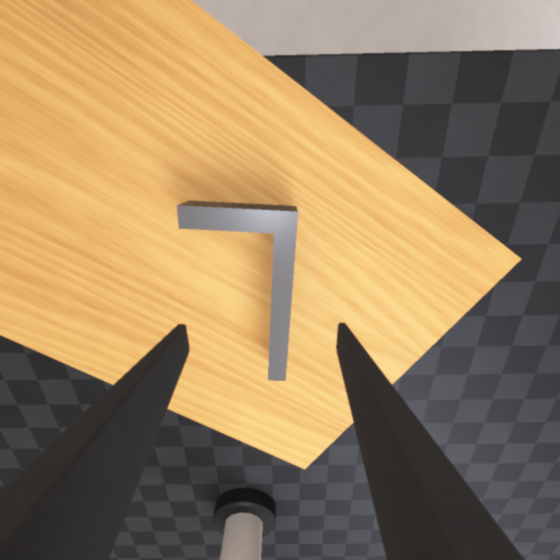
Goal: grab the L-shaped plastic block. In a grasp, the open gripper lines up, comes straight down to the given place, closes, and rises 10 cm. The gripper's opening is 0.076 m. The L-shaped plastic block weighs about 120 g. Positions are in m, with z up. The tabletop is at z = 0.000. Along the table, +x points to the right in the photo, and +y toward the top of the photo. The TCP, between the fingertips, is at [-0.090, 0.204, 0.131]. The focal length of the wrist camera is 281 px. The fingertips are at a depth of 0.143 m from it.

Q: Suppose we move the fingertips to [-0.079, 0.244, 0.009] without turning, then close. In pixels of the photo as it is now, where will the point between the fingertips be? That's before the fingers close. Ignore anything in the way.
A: [282, 215]

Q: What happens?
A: A finger hits the L-shaped plastic block on the way in.
